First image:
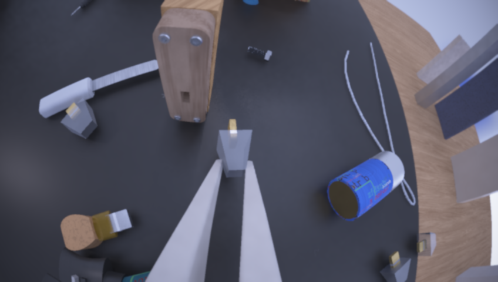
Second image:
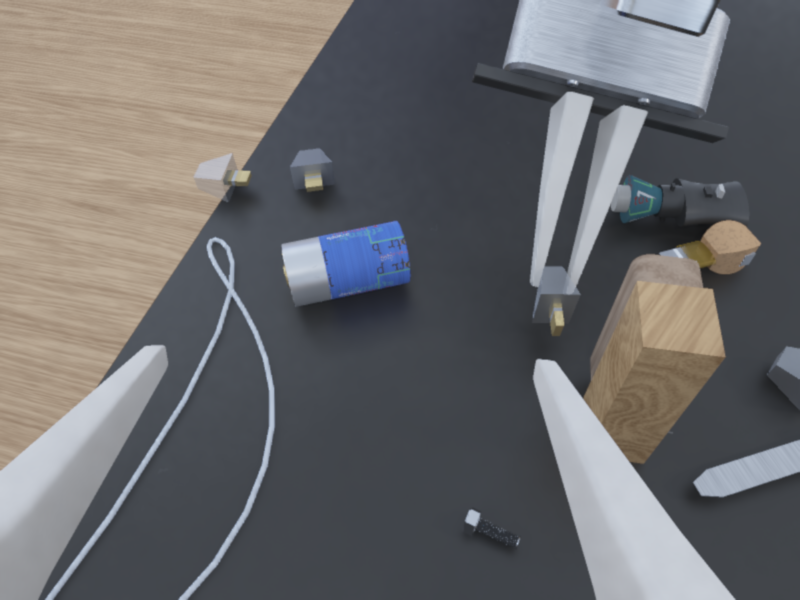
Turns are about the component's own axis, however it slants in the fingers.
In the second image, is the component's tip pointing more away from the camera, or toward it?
toward
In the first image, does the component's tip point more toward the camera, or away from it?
away
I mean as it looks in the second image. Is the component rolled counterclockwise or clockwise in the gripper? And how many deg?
counterclockwise, 10°
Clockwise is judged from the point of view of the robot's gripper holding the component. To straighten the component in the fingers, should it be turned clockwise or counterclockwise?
counterclockwise
